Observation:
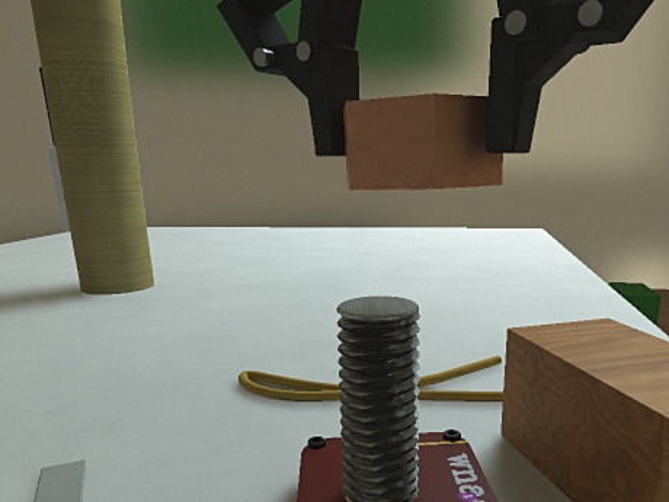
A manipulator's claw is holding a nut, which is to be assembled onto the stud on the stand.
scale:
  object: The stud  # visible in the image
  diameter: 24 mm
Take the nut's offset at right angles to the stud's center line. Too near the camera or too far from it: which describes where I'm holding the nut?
Too far from it.

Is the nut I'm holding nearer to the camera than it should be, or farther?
It's farther than it should be.

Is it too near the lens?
No

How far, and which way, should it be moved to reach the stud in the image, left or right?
11.6 mm left
